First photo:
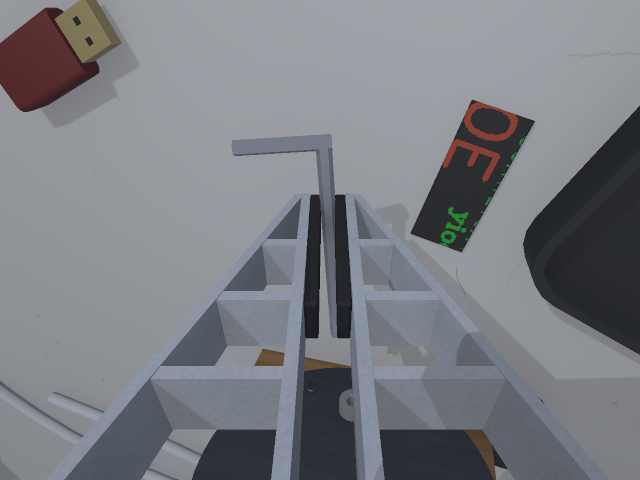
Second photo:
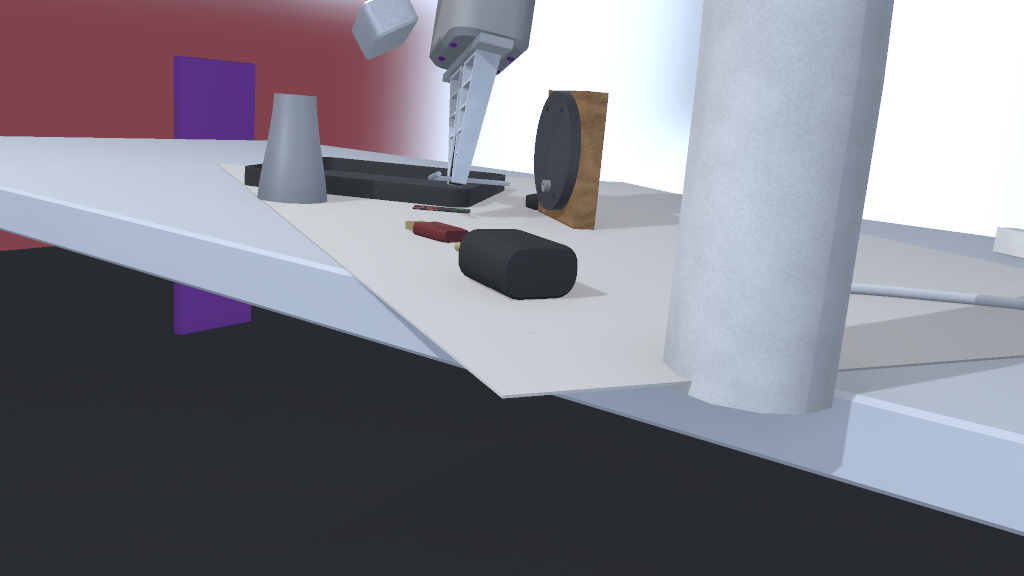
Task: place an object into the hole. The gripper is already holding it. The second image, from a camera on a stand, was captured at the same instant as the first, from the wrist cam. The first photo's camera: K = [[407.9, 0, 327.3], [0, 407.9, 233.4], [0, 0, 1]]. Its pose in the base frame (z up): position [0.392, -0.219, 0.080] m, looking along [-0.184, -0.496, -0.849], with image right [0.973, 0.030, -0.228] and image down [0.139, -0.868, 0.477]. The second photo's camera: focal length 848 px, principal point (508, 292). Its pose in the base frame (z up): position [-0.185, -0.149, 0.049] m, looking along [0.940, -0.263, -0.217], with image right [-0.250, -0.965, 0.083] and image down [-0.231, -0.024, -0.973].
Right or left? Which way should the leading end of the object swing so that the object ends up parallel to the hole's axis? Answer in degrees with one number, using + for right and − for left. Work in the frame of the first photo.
-5

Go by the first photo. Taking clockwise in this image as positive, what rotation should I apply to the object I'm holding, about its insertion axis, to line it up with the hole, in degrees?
+13°

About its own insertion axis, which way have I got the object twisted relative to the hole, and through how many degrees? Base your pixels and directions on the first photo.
Counterclockwise, through 13 degrees.

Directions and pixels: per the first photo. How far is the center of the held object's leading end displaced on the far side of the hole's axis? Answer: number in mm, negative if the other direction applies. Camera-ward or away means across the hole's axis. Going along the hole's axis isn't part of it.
0
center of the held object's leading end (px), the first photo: (337, 334)
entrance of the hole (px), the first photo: (352, 400)
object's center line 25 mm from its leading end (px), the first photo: (331, 260)
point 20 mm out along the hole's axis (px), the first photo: (357, 353)
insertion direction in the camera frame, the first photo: [-0.03, 0.87, 0.50]
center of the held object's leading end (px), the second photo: (509, 183)
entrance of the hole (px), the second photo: (543, 185)
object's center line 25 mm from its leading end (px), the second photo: (474, 181)
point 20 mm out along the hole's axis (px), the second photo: (515, 184)
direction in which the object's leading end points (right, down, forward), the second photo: [0.94, 0.03, 0.35]
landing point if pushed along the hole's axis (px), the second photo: (545, 186)
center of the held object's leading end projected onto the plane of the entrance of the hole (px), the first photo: (333, 397)

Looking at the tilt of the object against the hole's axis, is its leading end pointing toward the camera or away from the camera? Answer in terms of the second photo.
away
